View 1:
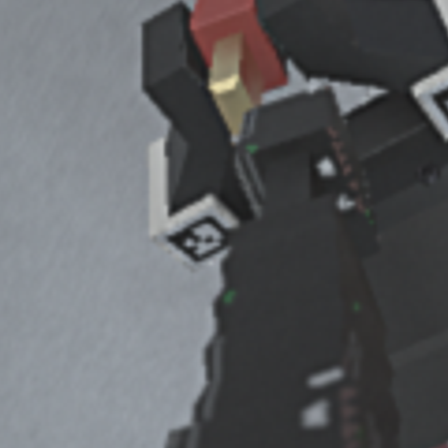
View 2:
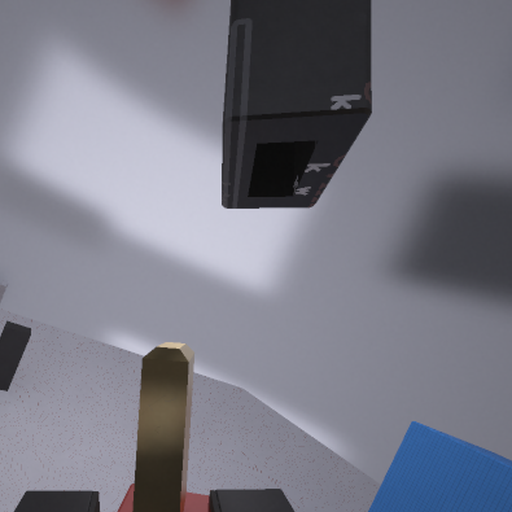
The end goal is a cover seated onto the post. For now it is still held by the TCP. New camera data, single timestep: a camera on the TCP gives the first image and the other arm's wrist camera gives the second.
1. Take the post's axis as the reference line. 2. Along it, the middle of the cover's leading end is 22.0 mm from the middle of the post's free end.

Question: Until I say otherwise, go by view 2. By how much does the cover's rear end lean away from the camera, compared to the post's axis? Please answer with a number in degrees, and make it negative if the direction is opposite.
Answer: 7
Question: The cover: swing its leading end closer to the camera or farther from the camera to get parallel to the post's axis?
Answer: farther
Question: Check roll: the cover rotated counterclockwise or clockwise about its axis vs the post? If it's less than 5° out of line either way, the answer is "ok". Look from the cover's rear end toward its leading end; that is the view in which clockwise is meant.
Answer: ok
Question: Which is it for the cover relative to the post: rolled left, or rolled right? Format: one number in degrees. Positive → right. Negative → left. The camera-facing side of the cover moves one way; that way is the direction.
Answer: -1
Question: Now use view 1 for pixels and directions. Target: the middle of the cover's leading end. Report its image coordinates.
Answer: [307, 153]
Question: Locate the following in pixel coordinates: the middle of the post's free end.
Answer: [235, 110]
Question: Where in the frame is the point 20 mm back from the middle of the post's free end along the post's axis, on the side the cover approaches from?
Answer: [231, 169]
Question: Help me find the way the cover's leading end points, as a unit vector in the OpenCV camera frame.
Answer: [-0.03, -0.29, 0.96]
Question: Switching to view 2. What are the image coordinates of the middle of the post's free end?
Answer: [172, 344]
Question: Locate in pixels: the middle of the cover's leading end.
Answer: [277, 173]
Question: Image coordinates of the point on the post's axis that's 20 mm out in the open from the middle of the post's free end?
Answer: [181, 193]
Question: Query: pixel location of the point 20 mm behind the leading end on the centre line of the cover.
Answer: [282, 32]
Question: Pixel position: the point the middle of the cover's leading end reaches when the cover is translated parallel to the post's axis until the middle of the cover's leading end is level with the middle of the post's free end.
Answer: [267, 353]
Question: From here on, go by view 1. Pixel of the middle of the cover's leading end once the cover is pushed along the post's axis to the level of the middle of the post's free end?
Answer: [302, 90]
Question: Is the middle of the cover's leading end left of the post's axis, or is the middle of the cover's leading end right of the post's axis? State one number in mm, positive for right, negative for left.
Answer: 11.2
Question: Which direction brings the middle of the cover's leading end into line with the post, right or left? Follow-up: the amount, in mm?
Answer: left, 11.2 mm
